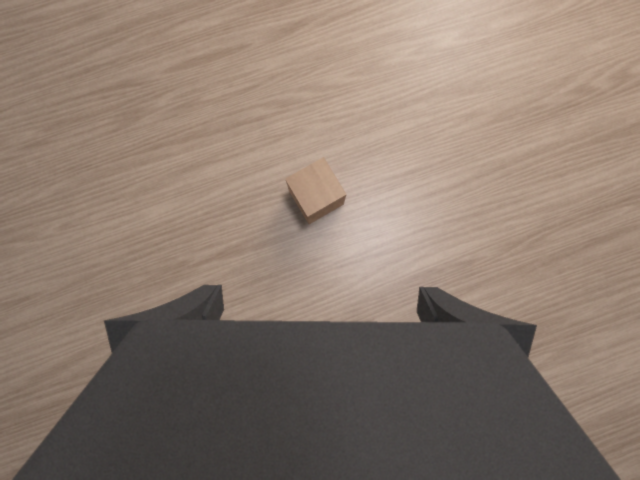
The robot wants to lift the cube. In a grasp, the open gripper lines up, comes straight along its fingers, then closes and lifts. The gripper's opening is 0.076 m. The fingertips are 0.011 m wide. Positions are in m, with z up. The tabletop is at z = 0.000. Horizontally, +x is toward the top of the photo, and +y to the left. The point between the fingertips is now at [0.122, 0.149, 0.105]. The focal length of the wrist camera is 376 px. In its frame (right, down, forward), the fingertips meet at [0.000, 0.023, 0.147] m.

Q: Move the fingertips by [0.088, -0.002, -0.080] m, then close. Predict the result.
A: It slips out of the fingers as they lift.
